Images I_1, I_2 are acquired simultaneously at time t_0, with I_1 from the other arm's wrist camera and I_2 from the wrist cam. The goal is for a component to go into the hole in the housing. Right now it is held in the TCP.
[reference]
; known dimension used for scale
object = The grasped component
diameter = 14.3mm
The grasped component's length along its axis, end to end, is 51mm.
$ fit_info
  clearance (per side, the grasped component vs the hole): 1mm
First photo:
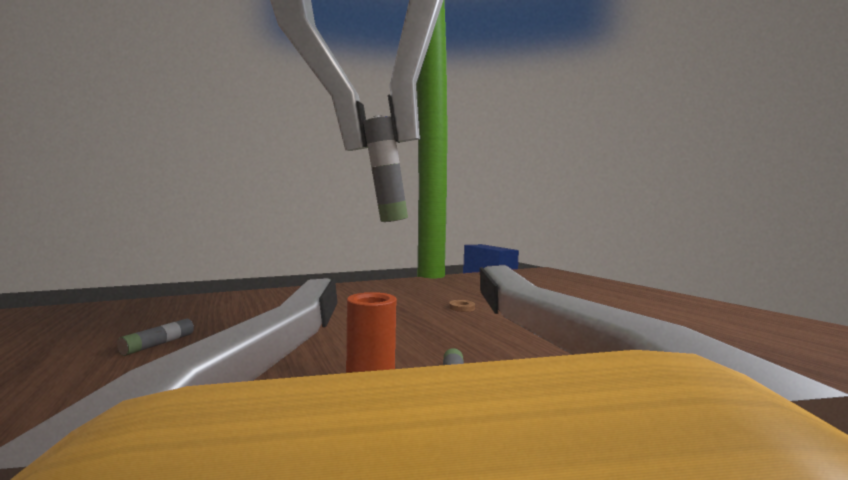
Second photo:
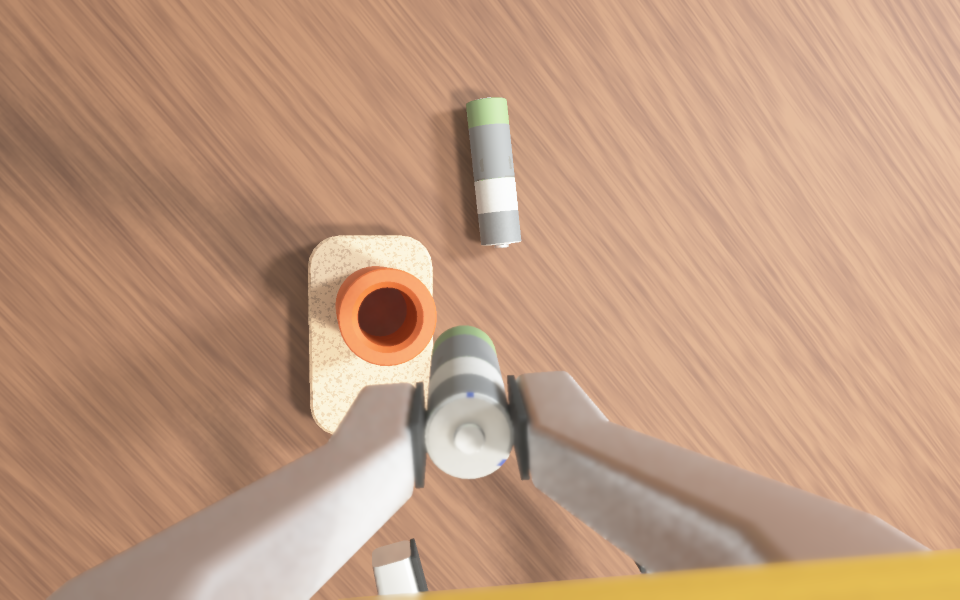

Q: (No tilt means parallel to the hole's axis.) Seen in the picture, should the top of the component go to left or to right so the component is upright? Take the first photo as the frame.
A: right

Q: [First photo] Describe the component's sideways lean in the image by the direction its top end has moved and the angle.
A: Left, 11°

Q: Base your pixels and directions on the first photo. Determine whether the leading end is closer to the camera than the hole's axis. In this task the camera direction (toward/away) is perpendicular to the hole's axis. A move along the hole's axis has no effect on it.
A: yes

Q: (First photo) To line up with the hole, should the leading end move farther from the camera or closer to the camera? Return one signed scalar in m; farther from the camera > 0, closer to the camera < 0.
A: 0.0092

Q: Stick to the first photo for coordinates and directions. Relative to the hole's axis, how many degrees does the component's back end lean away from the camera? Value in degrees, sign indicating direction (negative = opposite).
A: -4

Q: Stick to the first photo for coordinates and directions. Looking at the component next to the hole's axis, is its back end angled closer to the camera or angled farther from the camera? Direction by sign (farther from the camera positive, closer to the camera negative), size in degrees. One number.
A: -4

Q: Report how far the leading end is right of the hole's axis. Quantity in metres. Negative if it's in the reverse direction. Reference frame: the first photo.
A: 0.0110

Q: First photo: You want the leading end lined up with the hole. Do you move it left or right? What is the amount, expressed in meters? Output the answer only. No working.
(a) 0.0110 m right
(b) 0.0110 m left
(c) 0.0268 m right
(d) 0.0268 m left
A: b
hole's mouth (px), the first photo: (371, 298)
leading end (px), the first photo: (394, 219)
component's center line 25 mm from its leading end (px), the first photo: (386, 170)
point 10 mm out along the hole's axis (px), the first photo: (372, 279)
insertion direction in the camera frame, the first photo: [-0.03, 1.00, 0.08]
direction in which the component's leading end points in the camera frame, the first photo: [0.15, 0.97, 0.17]
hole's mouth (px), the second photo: (388, 317)
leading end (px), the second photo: (463, 356)
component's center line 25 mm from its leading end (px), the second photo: (466, 390)
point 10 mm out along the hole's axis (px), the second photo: (391, 320)
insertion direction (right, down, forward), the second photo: [-0.19, -0.05, 0.98]
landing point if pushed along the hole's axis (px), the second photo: (436, 336)
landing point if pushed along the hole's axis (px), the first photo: (392, 302)
